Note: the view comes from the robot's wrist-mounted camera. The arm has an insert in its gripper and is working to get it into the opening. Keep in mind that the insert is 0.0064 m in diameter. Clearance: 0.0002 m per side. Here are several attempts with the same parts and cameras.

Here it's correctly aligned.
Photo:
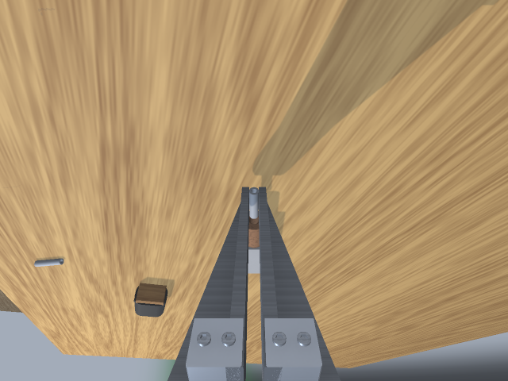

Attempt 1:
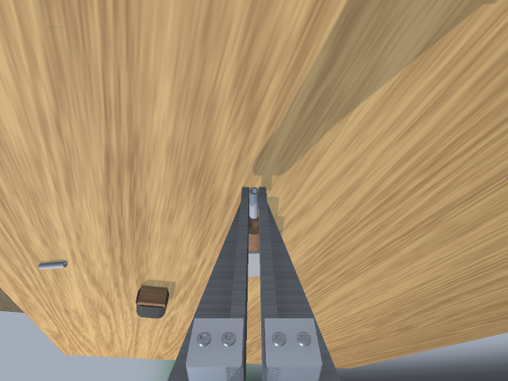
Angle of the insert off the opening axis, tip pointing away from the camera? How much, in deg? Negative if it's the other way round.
0

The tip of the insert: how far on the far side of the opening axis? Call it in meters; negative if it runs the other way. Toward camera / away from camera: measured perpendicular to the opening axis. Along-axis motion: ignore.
0.0001
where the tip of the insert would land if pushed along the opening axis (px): (253, 224)
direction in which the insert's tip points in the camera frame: [0.00, 0.60, 0.80]
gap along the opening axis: 0.0138 m

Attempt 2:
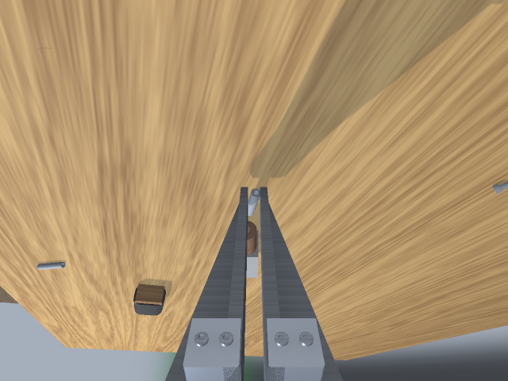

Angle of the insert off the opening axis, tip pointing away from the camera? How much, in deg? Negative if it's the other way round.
6

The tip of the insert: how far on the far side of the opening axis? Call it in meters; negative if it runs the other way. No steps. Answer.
0.0034
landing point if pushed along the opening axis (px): (249, 225)
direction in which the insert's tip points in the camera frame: [-0.16, 0.49, 0.86]
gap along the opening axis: 0.0210 m

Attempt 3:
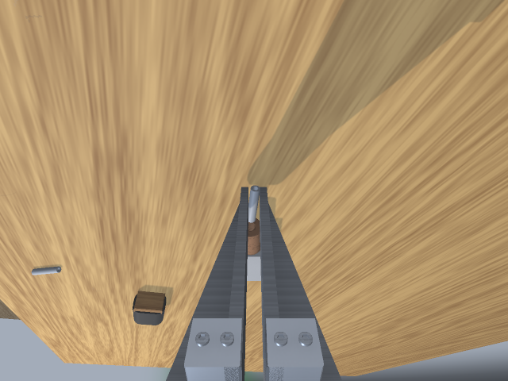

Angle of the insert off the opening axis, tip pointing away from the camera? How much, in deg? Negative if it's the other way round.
-11

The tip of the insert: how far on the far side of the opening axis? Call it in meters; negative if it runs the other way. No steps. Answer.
0.0014
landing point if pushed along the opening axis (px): (251, 224)
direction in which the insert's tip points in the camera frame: [-0.11, 0.74, 0.66]
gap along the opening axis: 0.0077 m

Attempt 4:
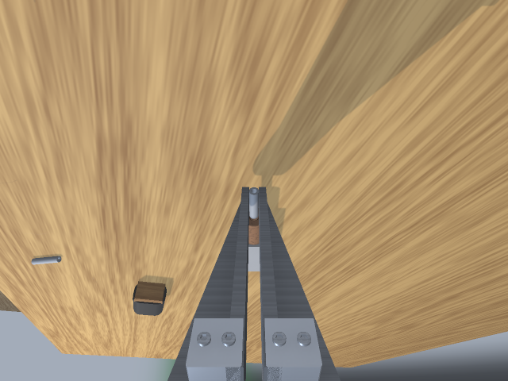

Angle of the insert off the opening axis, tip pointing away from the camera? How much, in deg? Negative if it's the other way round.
0

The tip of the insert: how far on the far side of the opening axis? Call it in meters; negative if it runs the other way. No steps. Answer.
-0.0001
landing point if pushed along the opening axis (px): (253, 216)
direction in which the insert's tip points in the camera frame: [0.00, 0.59, 0.81]
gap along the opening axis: 0.0017 m

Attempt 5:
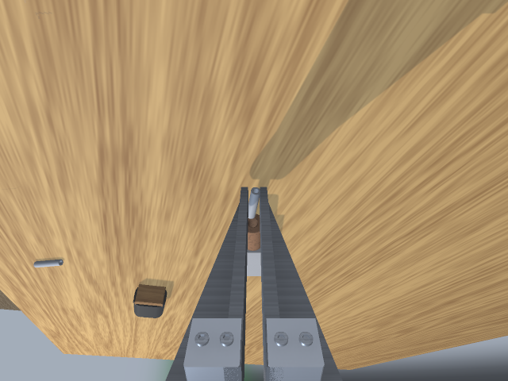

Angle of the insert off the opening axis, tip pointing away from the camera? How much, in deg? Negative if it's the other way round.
0

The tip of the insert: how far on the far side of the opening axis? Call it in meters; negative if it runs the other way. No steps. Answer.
0.0022
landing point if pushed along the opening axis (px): (250, 220)
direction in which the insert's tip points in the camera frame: [-0.12, 0.59, 0.80]
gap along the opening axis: 0.0075 m

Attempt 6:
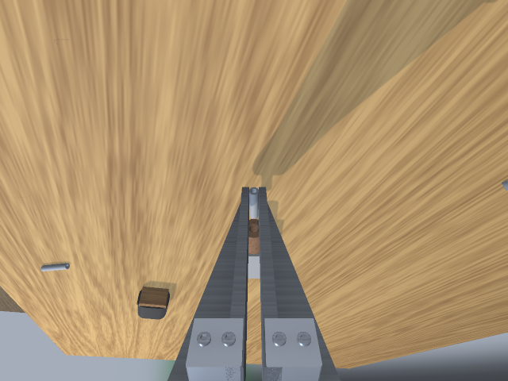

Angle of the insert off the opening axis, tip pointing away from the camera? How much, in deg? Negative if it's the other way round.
0

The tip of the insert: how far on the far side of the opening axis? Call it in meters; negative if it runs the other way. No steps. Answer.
-0.0001
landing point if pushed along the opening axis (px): (254, 228)
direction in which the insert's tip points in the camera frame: [0.00, 0.60, 0.80]
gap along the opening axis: 0.0191 m

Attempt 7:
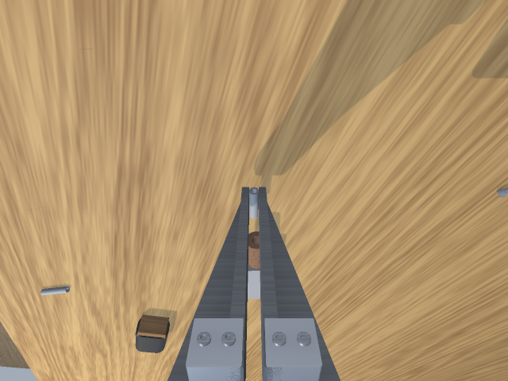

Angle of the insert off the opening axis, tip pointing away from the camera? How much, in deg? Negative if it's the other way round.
8

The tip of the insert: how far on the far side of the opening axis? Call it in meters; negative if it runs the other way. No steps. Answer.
0.0020
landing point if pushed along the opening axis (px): (254, 237)
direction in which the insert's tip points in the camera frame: [0.00, 0.60, 0.80]
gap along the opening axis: 0.0274 m
